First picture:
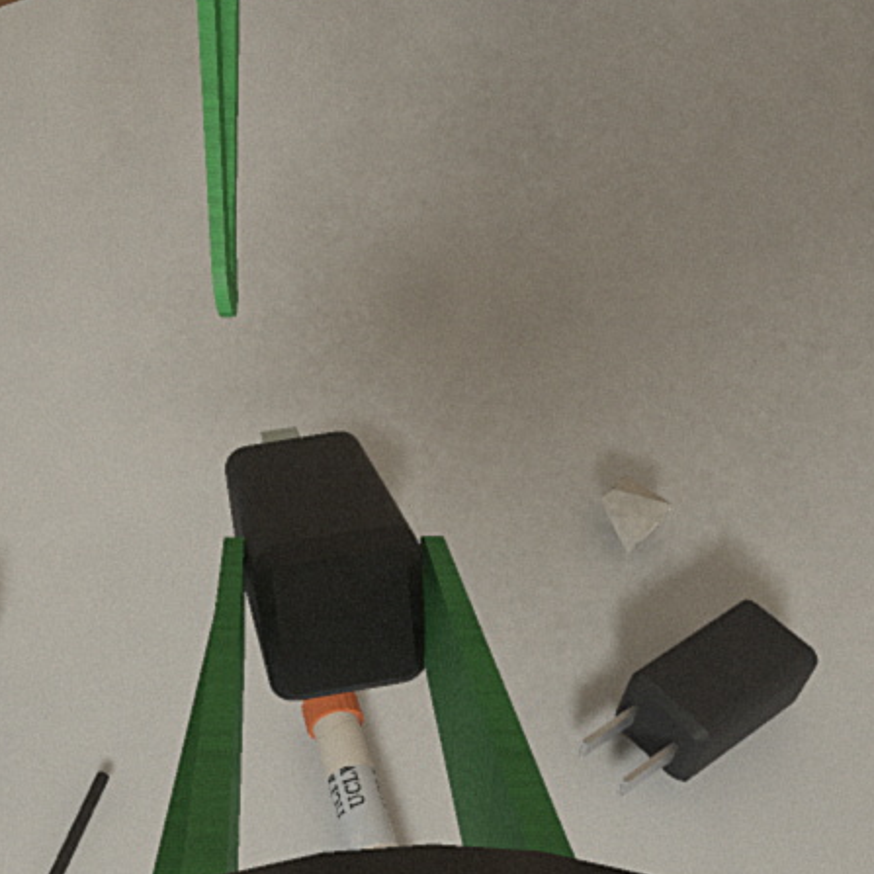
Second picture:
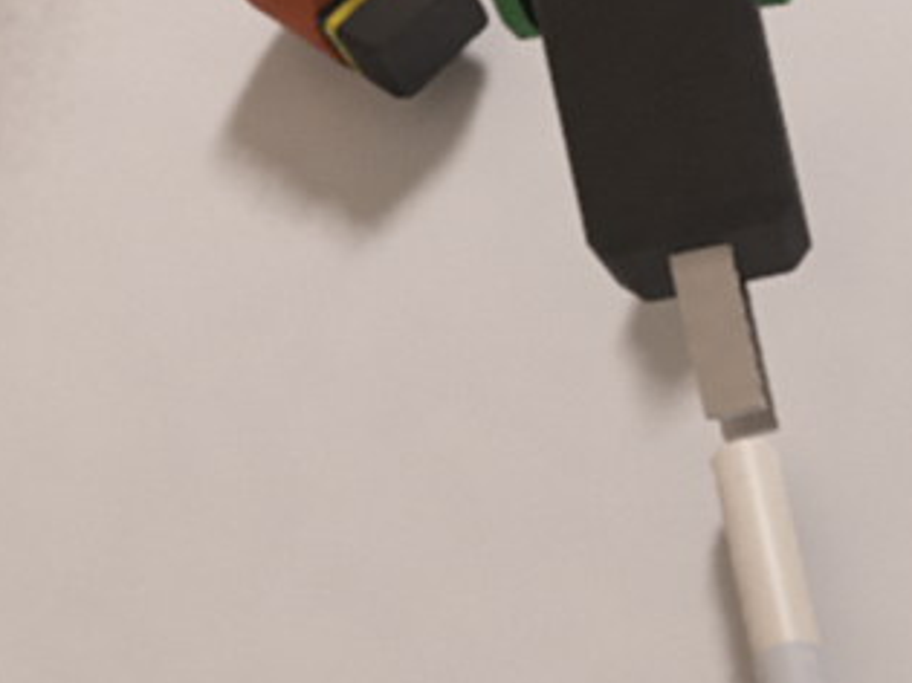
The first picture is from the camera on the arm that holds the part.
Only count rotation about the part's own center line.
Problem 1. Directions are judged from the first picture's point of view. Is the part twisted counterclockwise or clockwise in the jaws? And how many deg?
counterclockwise, 7°
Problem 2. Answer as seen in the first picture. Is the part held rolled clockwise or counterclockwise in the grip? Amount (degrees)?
counterclockwise, 7°
